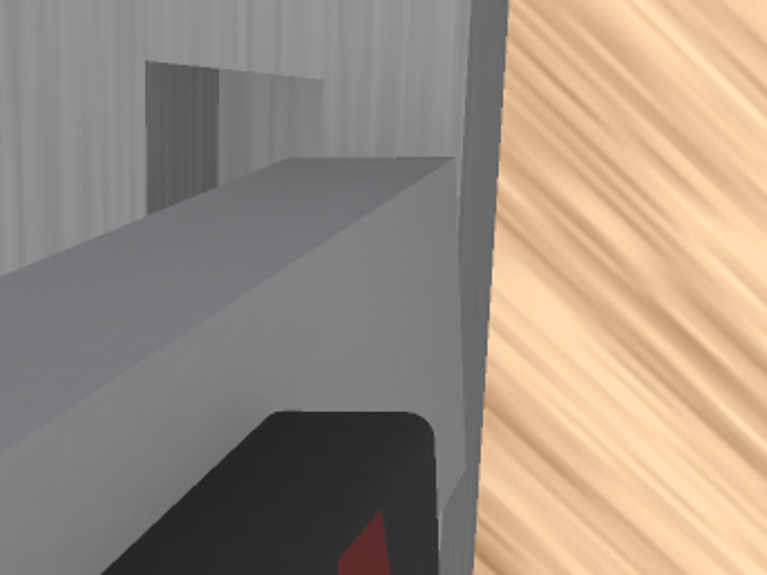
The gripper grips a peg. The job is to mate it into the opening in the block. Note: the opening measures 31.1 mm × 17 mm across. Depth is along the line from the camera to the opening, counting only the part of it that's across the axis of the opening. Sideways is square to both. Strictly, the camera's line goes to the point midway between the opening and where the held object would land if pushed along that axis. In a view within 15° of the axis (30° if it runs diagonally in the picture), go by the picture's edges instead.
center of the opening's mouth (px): [232, 228]
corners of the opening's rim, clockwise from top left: [145, 60], [323, 79], [314, 387], [146, 367]
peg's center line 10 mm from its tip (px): [331, 357]
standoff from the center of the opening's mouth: 2 mm
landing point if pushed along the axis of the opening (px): [384, 306]
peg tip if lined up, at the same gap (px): [223, 234]
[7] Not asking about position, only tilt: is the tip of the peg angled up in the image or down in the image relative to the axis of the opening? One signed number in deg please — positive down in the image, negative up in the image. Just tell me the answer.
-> 4.0
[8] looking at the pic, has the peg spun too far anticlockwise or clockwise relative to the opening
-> anticlockwise
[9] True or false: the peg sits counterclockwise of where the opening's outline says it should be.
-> True.
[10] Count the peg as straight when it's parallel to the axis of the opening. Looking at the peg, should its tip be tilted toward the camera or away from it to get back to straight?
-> toward
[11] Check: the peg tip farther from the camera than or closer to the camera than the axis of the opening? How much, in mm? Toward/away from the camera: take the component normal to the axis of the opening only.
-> 6 mm closer
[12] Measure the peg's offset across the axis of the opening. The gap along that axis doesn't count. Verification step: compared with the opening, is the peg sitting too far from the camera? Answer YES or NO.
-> NO
